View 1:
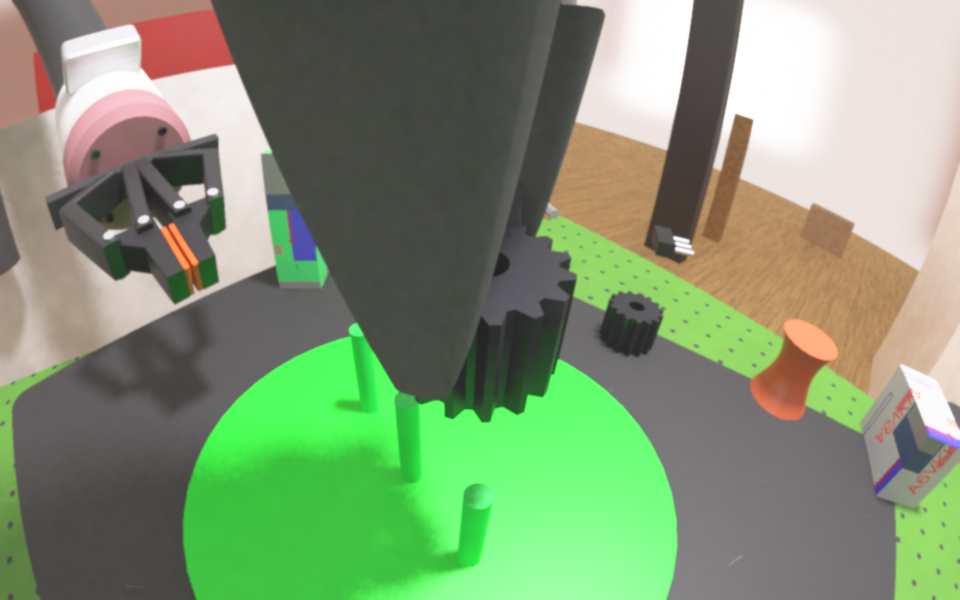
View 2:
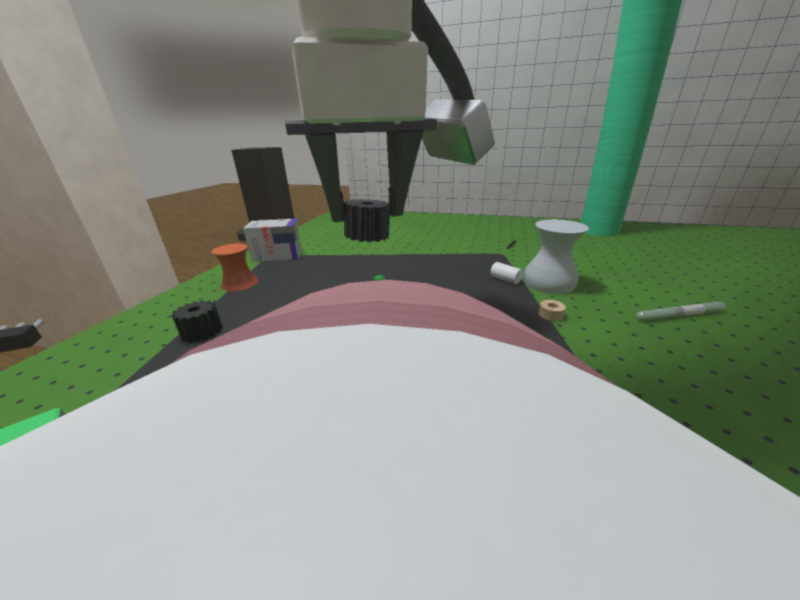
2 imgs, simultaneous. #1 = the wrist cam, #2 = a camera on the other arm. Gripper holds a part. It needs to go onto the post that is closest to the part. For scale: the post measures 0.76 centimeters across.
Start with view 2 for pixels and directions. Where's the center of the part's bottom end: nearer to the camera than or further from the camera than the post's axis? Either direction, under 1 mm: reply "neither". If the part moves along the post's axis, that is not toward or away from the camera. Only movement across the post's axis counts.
nearer
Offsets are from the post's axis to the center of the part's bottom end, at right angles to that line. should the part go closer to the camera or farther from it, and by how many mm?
farther from the camera, 7.7 mm
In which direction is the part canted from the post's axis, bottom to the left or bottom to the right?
left
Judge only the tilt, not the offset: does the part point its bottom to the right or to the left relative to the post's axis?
left
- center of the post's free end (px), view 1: [478, 495]
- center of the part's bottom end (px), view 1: [476, 358]
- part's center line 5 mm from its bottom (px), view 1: [477, 340]
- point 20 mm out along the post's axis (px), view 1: [485, 447]
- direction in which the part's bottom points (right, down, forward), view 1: [-0.05, 0.79, 0.61]
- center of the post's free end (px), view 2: [379, 277]
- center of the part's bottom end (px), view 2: [366, 236]
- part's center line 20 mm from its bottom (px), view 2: [367, 207]
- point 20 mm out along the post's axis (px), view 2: [377, 253]
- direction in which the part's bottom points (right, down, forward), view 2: [-0.06, 0.89, 0.45]
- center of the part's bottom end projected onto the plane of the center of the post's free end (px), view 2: [370, 282]
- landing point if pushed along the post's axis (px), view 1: [466, 462]
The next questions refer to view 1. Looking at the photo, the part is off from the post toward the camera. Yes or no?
No
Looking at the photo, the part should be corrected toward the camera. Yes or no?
Yes
